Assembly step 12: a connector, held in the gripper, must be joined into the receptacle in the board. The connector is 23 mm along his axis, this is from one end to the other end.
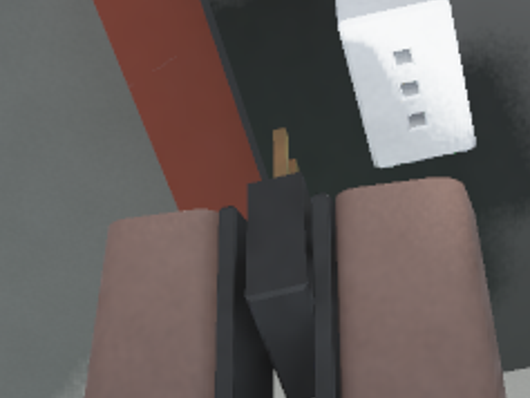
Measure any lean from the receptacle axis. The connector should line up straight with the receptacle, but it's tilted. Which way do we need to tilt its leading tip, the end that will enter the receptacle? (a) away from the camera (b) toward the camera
b
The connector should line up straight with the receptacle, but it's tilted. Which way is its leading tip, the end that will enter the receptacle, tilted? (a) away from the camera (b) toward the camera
a
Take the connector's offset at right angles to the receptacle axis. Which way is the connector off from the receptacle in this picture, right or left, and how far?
Left, 11 mm
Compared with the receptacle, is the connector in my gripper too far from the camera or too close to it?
It's too far from the camera.
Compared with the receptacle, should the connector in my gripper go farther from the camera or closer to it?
It should go closer to the camera.
